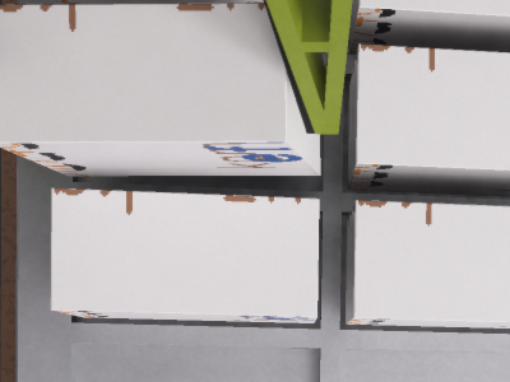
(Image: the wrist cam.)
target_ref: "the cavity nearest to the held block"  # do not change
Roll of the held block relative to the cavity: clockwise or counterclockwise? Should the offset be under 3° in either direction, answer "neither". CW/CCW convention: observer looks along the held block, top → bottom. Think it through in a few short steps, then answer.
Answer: Across its bottom, its midline runs from [193, 58] to [194, 176]
Matched to the cavity, that would run from [194, 58] to [193, 175]
So it's rolled about 1° counterclockwise
Answer: neither

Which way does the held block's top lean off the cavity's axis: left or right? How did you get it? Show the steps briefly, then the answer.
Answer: Bottom at [193, 117]
30 mm back along its center line: [137, 73]
If it were straight, that would be at [176, 73]
The difference has a component of 39.5 px left
At about 7.99 px/mm, that's 39.5 / 7.99 = 4.9 mm
Its top leans asin(4.9 / 30) = 9° that way, so its bottom points right
Answer: left

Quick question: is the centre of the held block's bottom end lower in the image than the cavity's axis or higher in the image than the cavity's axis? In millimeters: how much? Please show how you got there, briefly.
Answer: Bottom at [193, 117], cavity at [200, 126]
Gap along the axis ≈ 17.9 mm
Pushed straight in, it lands at [201, 137]
Its miss has a component of 11.2 px down in the image
Scale that way ≈ 6.13 px/mm
Offset = 11.2 / 6.13 = 1.8 mm
Answer: 1.8 mm lower

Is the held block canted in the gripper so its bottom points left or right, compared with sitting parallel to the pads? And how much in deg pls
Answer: 0°

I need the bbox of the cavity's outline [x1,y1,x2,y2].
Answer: [72, 59, 324, 191]

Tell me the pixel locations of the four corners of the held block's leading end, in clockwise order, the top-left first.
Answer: [66, 59], [319, 57], [320, 175], [68, 176]

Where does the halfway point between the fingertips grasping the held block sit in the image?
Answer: [172, 117]

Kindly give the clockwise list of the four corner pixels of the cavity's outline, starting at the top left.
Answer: [73, 59], [324, 72], [322, 191], [72, 181]

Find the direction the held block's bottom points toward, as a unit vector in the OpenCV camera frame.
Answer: [0.03, -0.06, 1.00]

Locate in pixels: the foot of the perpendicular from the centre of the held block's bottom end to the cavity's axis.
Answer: [191, 105]
